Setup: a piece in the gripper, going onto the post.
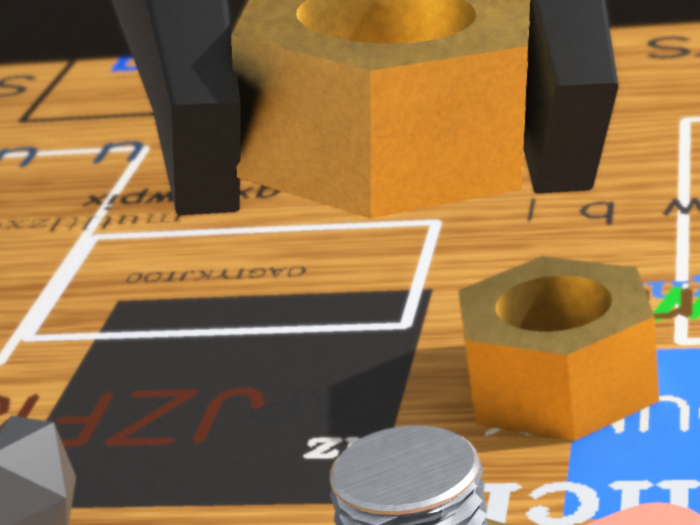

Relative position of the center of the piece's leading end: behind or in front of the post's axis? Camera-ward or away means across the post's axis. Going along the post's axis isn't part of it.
Behind
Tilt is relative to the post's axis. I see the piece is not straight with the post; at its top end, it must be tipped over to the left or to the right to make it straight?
It must be tipped to the left.
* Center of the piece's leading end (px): (386, 152)
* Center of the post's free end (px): (403, 463)
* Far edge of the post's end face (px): (399, 426)
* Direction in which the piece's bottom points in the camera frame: [-0.02, 0.88, 0.47]
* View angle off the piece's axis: 67°
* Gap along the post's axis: 50.9 mm
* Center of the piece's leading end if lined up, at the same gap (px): (360, 159)
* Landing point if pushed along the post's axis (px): (427, 455)
